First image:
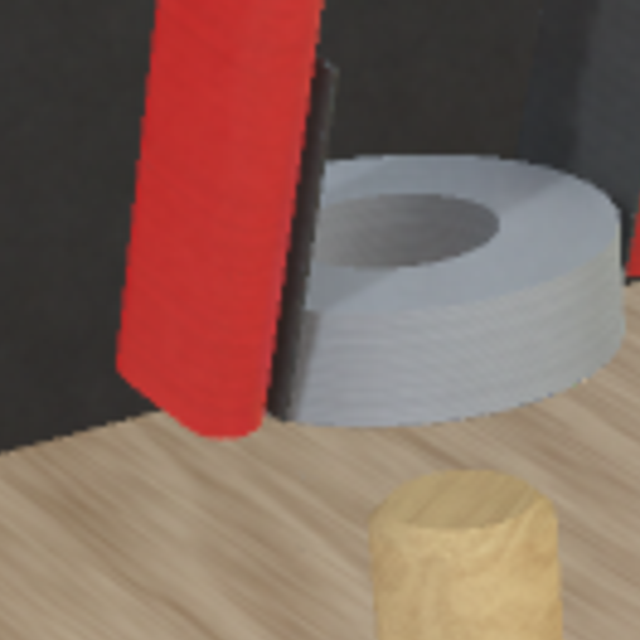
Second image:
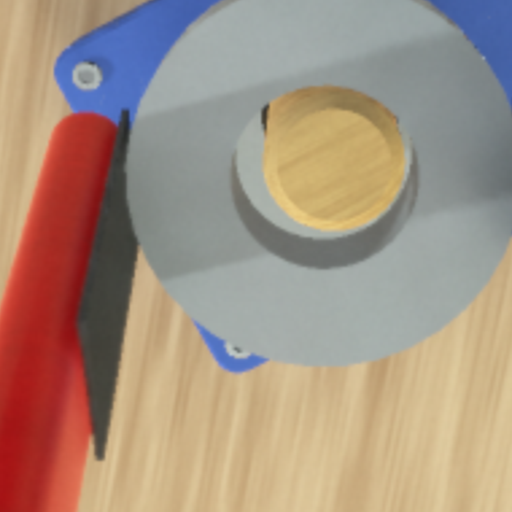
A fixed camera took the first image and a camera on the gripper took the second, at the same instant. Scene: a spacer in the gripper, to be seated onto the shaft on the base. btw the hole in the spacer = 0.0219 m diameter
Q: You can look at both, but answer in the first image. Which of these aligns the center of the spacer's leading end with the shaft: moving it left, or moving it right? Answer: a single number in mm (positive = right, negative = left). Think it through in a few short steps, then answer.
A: Leading end at x=401, y=342, shaft at x=460, y=499
Gap along the axis ≈ 16.5 mm
Pushed straight on, it lands at x=412, y=490
Its miss has a component of 46.6 px left
Scale that way ≈ 9.6 px/mm
Offset = 46.6 / 9.6 = 4.9 mm
Final answer: +4.9
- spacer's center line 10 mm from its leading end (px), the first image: x=394, y=249
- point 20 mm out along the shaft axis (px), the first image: x=447, y=318
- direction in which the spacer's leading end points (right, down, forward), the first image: [0.04, 0.87, 0.50]
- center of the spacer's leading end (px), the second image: x=323, y=153
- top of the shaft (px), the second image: x=334, y=165
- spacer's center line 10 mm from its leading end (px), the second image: x=324, y=173
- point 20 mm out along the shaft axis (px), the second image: x=337, y=205
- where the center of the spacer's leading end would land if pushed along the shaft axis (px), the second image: x=321, y=125
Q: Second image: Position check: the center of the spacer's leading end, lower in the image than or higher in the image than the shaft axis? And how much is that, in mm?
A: 5.6 mm higher
